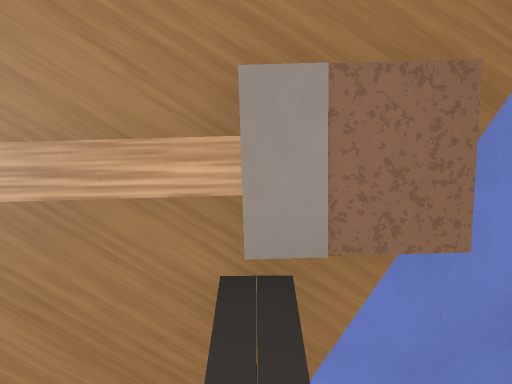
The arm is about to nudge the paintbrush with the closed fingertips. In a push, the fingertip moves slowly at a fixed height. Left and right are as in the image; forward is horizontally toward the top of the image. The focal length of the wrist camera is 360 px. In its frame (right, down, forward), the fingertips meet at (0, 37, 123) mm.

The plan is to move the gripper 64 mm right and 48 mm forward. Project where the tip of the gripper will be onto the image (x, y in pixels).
(454, 158)

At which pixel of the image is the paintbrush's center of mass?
(275, 163)

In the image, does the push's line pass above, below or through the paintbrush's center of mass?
Below it

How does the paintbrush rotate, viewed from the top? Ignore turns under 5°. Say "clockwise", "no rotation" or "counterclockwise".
counterclockwise

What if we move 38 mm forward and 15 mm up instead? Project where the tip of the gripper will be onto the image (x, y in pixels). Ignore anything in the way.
(256, 195)

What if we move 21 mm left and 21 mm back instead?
(196, 355)

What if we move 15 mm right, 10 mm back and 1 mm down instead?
(300, 325)

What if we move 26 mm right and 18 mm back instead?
(331, 347)
